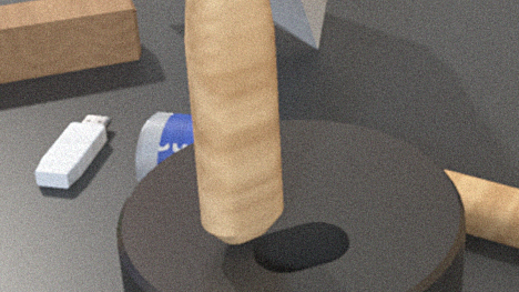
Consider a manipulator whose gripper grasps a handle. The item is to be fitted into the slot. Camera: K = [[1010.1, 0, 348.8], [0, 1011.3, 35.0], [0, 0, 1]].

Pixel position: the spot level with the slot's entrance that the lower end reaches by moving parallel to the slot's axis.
[244, 238]
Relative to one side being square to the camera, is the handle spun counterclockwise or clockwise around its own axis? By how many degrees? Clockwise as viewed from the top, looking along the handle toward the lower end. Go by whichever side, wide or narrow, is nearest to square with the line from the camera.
Counterclockwise, 26.9 degrees
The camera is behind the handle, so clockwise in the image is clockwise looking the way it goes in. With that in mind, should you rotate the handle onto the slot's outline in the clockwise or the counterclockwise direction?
Rotate it in the clockwise direction.
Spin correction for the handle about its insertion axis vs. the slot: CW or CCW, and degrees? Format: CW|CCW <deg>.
CW 11.4
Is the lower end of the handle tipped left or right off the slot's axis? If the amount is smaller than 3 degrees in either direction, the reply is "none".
none
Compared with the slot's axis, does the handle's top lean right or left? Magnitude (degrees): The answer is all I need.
0.0 degrees
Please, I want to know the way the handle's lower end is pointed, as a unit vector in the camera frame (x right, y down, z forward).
[0.01, 0.90, 0.44]
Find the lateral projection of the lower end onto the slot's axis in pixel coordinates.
[301, 238]
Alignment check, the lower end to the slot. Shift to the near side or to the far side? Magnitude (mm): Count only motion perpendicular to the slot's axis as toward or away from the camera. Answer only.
Near side, 4 mm
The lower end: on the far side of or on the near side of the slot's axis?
Far side
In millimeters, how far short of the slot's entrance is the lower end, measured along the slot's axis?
2 mm
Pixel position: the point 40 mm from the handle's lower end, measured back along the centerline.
[230, 47]
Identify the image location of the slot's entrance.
[301, 246]
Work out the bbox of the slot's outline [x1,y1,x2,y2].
[253, 221, 349, 273]
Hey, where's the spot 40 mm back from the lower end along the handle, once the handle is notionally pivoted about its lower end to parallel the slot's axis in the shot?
[230, 47]
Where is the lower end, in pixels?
[244, 230]
